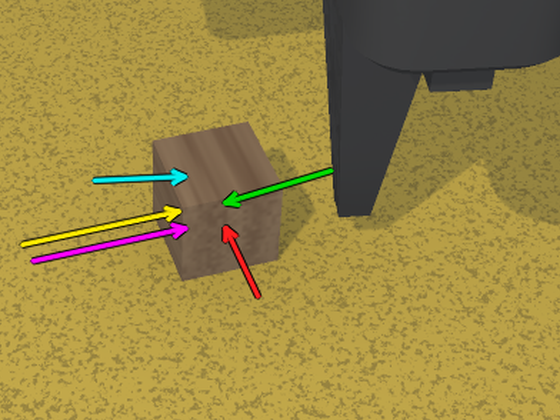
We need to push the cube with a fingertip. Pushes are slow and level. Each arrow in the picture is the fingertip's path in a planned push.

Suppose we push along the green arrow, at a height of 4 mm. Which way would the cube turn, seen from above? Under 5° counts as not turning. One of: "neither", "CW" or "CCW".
CCW
